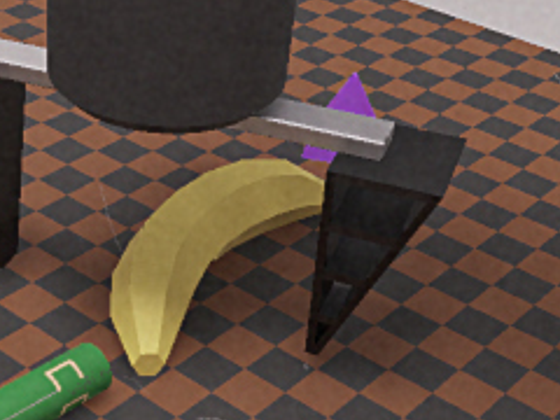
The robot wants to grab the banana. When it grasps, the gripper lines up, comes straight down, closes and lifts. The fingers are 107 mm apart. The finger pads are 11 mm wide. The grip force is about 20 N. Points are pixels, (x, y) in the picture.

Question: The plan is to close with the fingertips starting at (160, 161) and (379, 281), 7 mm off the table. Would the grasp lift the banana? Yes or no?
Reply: Yes
